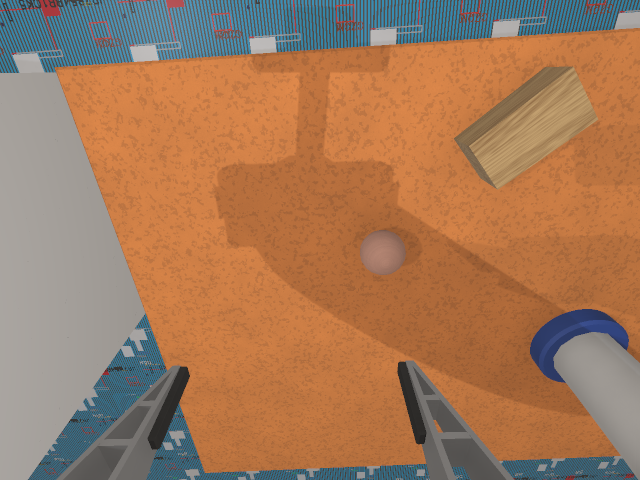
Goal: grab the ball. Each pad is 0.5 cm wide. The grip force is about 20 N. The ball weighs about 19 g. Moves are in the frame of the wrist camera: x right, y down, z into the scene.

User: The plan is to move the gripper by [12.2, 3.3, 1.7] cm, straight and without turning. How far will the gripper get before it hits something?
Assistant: All the way

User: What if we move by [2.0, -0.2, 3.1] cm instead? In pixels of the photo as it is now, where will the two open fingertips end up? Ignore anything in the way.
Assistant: [267, 336] and [427, 333]

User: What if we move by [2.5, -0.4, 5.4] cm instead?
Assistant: [285, 319] and [424, 315]
